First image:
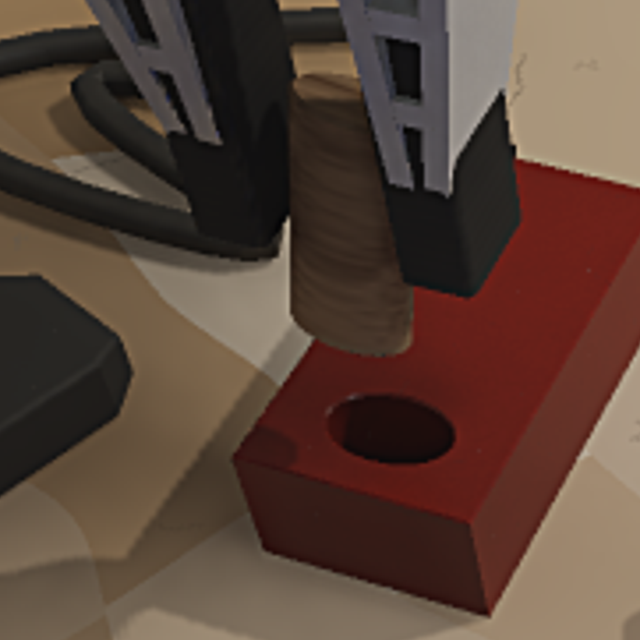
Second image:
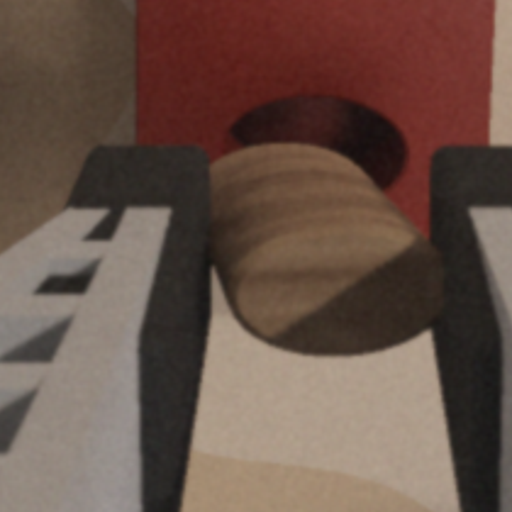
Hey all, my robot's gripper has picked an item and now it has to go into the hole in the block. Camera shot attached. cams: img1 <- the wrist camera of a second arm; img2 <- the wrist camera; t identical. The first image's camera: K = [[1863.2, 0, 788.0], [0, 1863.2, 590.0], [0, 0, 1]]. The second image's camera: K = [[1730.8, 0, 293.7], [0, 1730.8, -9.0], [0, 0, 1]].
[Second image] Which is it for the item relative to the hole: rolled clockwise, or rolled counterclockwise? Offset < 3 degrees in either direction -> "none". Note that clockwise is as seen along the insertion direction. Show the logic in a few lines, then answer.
Across its tip, its midline runs from [197, 198] to [360, 192]
Matched to the hole, that would run from [197, 196] to [360, 194]
So it's rolled about 1° counterclockwise
So: none
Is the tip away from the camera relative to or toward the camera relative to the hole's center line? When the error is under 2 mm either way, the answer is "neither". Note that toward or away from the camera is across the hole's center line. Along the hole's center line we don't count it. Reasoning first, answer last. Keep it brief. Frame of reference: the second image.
The second image: tip at [279, 195], hole at [313, 154]
The first image: tip at [351, 329], hole at [389, 428]
Let g be the gap along the axis, d the offset away from the second image's camera, and s the offset to the right in the second image
s ≈ -2.9 mm
In the second image it looks 3.5 mm out along the axis: 0.29 g + 0.96 d + 0.03 s = 3.5
In the first image it looks 12.6 mm out along the axis: 0.69 g - 0.58 d - 0.44 s = 12.6
Solving: g = 15.6 mm, d = -1.0 mm
So: neither
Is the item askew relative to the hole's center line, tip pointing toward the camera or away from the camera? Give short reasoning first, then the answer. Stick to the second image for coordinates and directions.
Tip at [279, 195]
30 mm back along its center line: [336, 281]
If it were straight, that would be at [269, 334]
The difference has a component of 52.9 px toward the camera
At about 13.93 px/mm, that's 52.9 / 13.93 = 3.8 mm
Its back end leans asin(3.8 / 30) = 7° that way, so its tip points away from the camera
So: away
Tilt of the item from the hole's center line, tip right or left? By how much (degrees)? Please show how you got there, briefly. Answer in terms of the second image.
Tip at [279, 195]
30 mm back along its center line: [336, 281]
If it were straight, that would be at [269, 334]
The difference has a component of 64.3 px right
At about 14.76 px/mm, that's 64.3 / 14.76 = 4.4 mm
Its back end leans asin(4.4 / 30) = 8° that way, so its tip points left
So: 8 degrees left
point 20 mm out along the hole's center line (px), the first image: [362, 315]
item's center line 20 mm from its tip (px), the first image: [353, 197]
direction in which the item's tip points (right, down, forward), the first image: [-0.19, 0.65, 0.74]
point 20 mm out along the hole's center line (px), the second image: [313, 225]
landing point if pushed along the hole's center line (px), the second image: [283, 142]
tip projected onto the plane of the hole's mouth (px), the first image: [373, 416]
